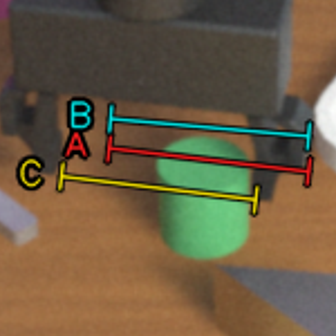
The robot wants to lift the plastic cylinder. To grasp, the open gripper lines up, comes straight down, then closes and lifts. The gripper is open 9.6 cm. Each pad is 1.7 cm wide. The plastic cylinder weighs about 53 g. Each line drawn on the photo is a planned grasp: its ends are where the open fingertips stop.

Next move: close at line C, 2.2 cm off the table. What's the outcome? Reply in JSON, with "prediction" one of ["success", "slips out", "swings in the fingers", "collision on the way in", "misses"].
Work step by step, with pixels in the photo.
Open fingertips: (61, 176) and (255, 199)
Way in: clear.
The fingers overlap it by 1.8 cm from their tips.
Width at the pads: 4.3 cm
Once gripped, the pads press on it head-on.
Weight: about 53 g
Center of mass: (203, 197), 0.1 cm horizontally from the middle of where it's gripped
The pads can hold that.
Answer: {"prediction": "success"}
